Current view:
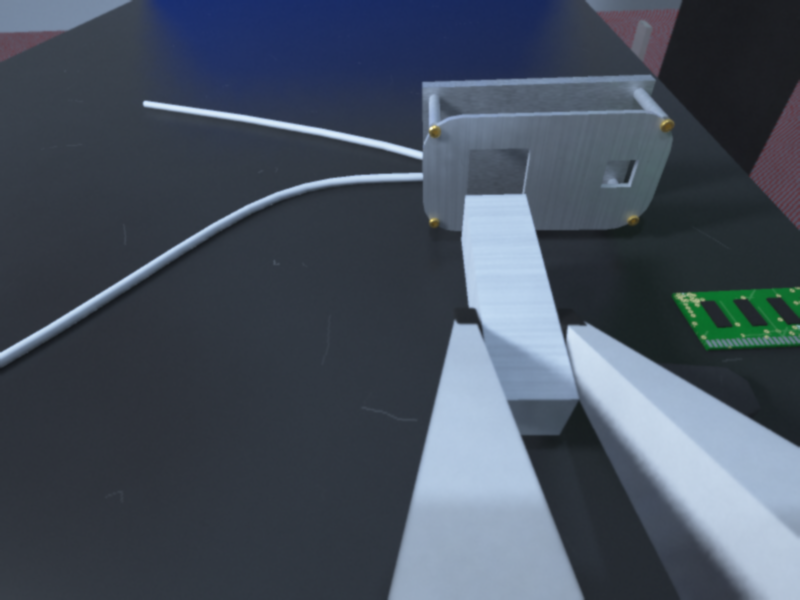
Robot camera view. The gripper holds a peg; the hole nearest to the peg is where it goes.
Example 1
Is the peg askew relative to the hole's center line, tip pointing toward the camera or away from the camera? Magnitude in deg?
7 deg toward
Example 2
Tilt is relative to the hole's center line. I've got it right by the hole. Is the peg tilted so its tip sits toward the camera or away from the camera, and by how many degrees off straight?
Tip toward the camera, 7°
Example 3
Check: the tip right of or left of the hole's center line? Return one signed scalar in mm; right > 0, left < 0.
-5
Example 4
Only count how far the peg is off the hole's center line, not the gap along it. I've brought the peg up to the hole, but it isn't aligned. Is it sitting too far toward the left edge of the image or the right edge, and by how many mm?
The left edge, 5 mm
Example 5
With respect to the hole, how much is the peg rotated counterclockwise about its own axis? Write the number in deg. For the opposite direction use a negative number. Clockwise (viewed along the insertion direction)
-1
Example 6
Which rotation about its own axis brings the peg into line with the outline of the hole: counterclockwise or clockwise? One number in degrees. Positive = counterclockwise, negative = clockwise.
1
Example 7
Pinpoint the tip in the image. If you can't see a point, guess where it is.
[491, 218]
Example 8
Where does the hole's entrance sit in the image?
[497, 176]
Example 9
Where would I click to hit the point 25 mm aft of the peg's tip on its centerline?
[499, 261]
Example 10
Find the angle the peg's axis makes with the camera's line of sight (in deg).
42
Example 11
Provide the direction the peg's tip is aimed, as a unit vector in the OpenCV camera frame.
[0.01, -0.77, 0.64]
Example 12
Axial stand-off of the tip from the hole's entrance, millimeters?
32 mm
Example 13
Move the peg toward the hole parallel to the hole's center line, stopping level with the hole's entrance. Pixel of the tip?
[485, 178]
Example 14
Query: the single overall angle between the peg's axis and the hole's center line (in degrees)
7
